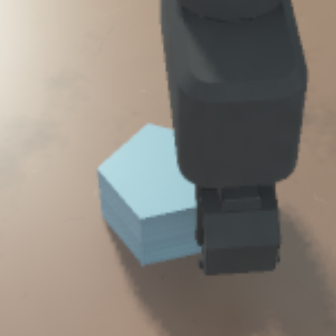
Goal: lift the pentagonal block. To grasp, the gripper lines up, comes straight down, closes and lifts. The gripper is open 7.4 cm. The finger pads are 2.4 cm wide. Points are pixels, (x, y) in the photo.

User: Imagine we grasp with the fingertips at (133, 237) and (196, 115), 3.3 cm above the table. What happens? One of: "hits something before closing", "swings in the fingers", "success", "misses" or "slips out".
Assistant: misses
